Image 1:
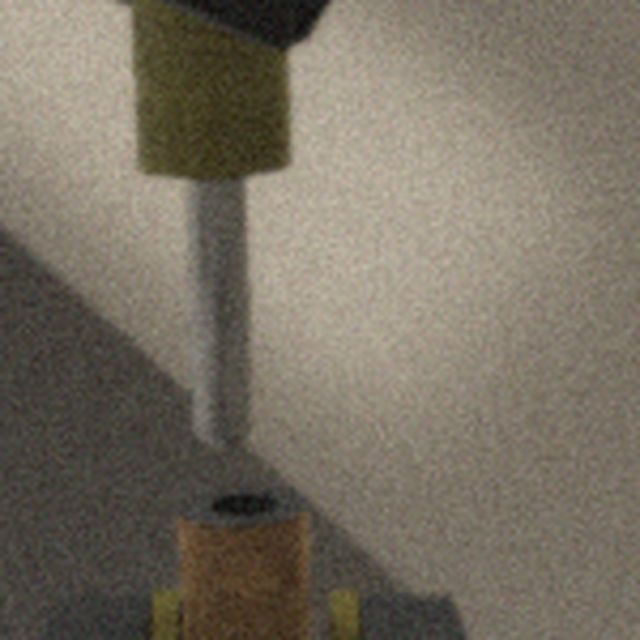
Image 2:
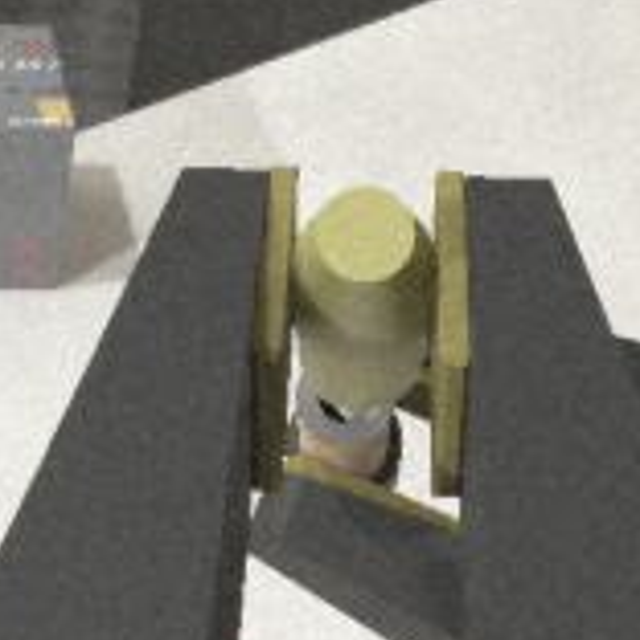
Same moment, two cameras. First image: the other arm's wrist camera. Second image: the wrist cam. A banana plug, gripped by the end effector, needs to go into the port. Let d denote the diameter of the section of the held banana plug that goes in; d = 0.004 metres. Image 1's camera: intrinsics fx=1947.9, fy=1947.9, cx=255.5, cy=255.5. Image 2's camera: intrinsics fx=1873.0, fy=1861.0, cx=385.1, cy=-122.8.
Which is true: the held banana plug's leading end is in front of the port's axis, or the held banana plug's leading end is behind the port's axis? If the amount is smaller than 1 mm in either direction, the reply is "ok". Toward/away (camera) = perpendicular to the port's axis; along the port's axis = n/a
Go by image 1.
In front
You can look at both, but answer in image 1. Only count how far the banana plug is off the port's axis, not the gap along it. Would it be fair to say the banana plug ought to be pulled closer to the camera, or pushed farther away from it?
pushed
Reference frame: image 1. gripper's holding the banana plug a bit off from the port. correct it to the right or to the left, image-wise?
to the right
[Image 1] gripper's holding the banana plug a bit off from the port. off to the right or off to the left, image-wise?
to the left
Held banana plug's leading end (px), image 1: [225, 438]
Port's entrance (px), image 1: [243, 505]
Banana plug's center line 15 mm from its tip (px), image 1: [217, 213]
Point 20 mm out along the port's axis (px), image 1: [232, 210]
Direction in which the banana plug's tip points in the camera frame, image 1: [0.03, 0.98, 0.19]
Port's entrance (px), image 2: [344, 396]
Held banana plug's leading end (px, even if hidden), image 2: [358, 400]
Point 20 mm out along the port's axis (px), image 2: [344, 338]
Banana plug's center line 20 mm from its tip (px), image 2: [361, 340]
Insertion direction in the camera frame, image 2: [-0.02, 0.48, 0.88]
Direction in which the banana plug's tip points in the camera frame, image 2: [-0.02, 0.48, 0.88]
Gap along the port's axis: 5.1 mm
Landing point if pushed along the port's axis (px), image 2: [358, 413]
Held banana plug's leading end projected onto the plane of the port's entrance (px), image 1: [228, 513]
